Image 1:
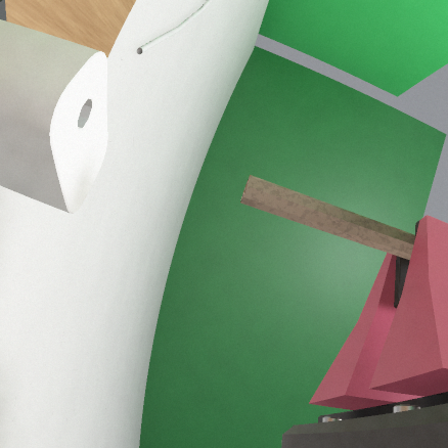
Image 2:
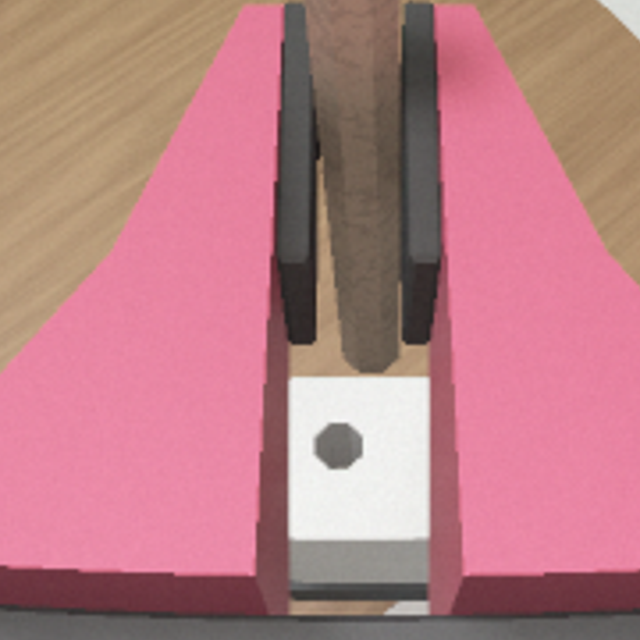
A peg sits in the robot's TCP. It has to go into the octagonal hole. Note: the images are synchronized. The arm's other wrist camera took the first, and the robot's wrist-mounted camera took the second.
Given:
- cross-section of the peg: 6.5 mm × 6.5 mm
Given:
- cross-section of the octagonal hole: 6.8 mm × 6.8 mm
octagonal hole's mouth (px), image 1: [85, 114]
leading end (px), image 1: [245, 188]
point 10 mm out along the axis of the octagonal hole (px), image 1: [121, 126]
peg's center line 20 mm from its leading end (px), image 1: [321, 215]
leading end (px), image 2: [371, 347]
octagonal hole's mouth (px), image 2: [338, 445]
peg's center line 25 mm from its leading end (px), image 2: [366, 260]
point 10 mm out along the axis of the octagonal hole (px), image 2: [335, 425]
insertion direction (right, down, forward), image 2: [0.03, 0.51, 0.86]
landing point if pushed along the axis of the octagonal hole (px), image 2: [376, 448]
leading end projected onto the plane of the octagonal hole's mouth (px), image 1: [86, 131]
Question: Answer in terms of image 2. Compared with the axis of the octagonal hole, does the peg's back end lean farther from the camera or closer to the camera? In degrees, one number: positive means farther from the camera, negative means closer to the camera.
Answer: 0.0
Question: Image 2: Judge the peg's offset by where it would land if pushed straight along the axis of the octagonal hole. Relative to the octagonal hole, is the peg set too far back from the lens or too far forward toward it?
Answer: Too far forward toward the lens, 1.1 mm.
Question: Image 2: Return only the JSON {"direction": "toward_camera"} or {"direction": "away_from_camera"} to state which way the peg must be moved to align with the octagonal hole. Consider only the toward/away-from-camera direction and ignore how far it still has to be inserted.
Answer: {"direction": "away_from_camera"}
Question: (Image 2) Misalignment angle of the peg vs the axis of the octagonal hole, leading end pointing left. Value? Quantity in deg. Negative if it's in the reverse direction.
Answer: 0.0
